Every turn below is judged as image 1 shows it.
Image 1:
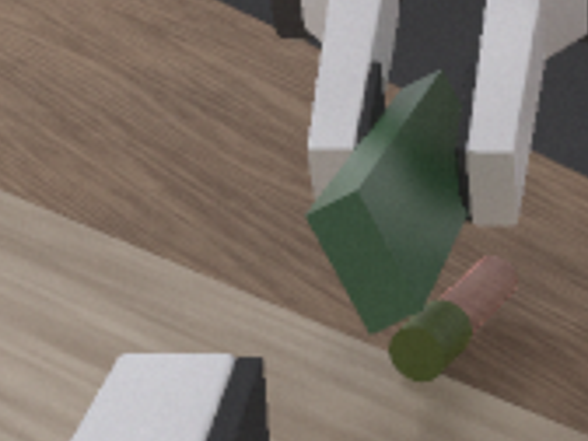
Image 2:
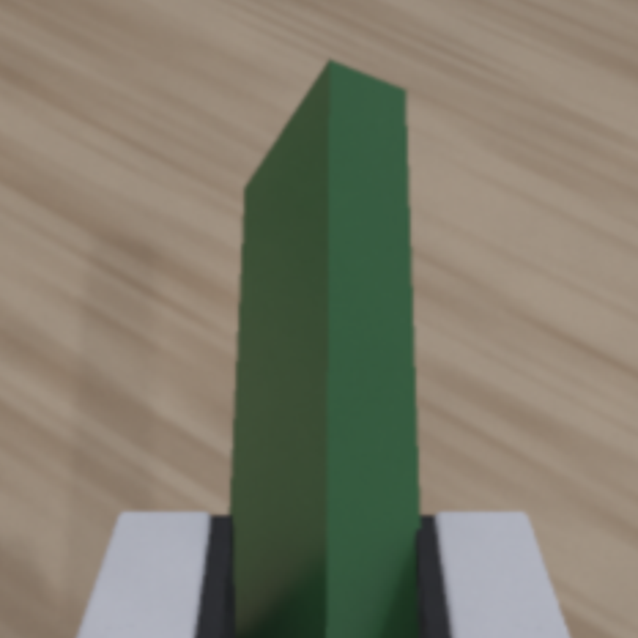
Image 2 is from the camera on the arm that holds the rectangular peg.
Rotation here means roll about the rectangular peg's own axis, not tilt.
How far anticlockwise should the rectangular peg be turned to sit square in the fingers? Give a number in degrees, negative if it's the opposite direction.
-27.1
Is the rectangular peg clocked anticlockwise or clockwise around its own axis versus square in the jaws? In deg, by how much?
anticlockwise, 27.1°
